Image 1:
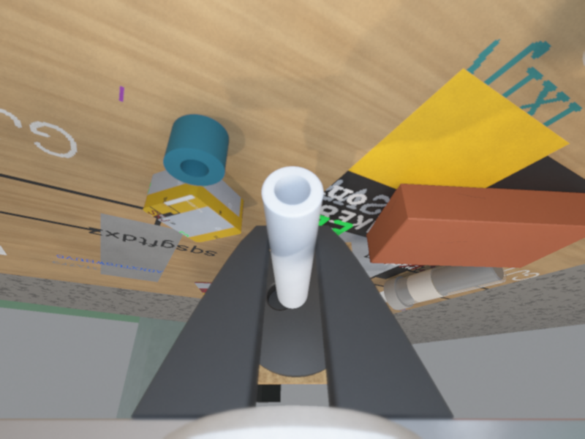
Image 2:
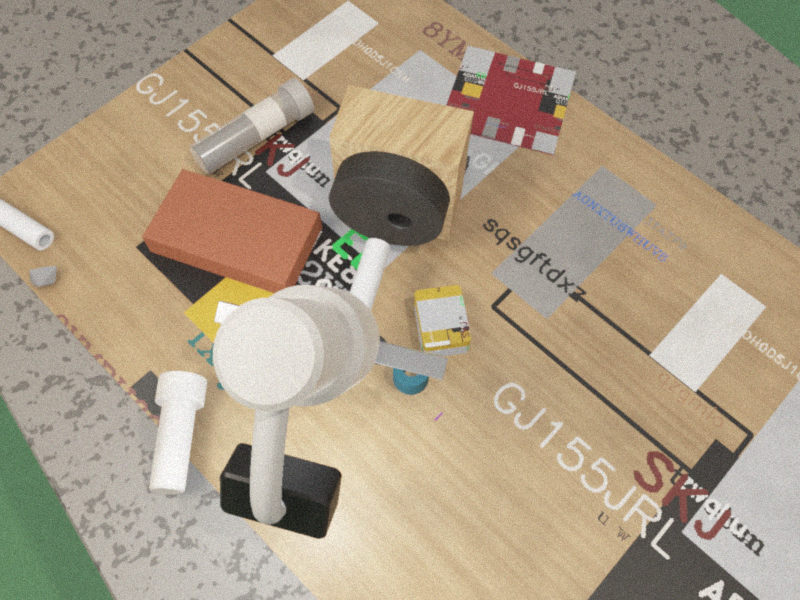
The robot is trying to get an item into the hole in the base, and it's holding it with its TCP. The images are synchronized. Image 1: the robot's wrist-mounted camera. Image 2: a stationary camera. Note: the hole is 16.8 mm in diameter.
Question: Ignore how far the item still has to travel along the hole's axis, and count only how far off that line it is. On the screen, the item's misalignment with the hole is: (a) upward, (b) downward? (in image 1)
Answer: (b) downward
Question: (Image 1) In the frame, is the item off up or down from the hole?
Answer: down
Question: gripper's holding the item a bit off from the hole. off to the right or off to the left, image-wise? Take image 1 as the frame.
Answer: to the right
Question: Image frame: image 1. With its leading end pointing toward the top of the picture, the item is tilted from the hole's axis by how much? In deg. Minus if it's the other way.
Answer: 0
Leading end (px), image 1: (292, 293)
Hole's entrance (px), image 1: (280, 295)
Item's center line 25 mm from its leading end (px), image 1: (292, 278)
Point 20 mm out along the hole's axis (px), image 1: (278, 286)
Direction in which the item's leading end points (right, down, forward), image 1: [0.00, 0.49, 0.87]
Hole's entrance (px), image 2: (399, 221)
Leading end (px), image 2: (378, 245)
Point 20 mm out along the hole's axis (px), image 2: (391, 246)
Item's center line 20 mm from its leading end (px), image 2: (370, 271)
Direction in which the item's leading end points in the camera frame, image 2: [0.26, -0.87, 0.42]
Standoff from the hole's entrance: 24 mm
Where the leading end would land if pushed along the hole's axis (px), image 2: (388, 214)
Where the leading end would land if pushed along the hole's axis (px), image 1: (292, 304)
